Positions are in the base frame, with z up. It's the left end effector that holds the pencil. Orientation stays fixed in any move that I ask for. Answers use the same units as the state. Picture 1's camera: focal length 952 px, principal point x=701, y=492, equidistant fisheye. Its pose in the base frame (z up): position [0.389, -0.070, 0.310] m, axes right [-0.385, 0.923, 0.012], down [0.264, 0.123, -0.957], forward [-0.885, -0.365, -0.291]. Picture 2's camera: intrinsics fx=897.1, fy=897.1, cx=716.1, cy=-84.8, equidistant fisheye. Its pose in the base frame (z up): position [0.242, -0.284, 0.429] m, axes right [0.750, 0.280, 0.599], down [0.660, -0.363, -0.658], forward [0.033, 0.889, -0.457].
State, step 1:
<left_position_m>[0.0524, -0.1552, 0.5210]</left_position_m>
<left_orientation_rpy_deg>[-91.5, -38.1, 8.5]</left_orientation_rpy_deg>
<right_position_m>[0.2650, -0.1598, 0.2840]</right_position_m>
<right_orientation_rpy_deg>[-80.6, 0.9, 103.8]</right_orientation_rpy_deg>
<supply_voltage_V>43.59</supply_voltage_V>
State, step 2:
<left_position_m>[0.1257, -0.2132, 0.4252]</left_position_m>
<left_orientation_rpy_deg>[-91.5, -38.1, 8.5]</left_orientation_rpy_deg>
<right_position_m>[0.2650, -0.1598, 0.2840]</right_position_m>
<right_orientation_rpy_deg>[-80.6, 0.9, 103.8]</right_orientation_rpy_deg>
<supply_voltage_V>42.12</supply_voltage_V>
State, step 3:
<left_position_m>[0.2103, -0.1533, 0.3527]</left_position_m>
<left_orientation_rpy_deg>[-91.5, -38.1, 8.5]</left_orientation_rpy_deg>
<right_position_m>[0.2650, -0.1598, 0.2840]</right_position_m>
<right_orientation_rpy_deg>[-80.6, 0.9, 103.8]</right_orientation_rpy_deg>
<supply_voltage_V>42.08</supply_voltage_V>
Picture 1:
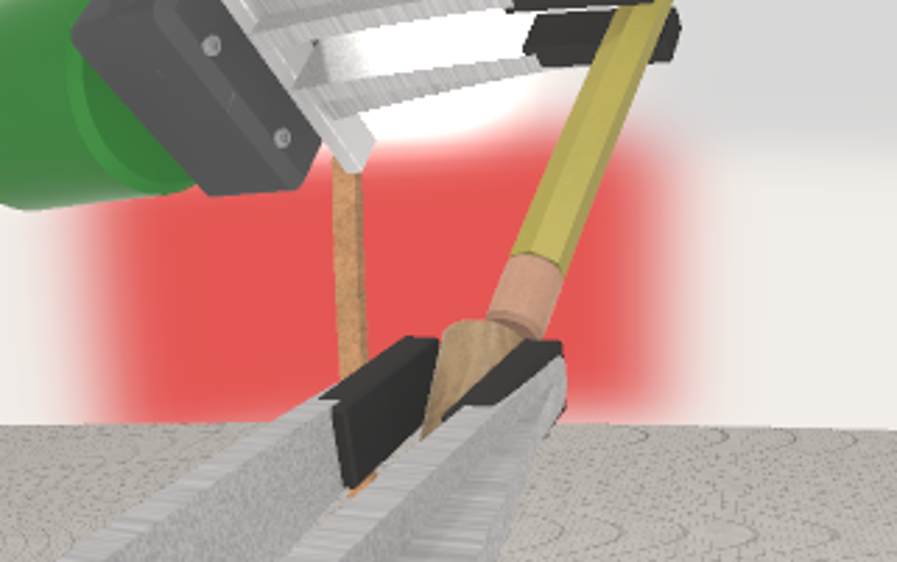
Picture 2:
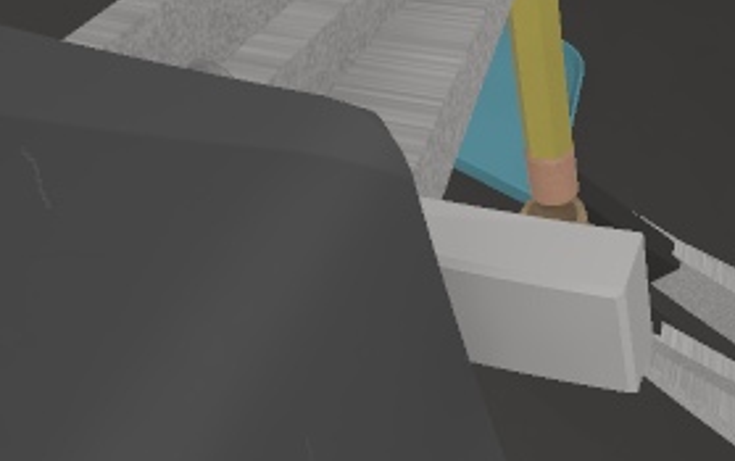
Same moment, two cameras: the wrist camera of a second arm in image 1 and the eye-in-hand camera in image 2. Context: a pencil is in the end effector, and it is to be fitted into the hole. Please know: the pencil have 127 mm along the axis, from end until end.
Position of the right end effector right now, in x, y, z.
[0.2650, -0.1598, 0.2840]
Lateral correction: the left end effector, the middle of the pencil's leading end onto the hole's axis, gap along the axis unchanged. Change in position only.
[0.0013, -0.0043, 0.0000]
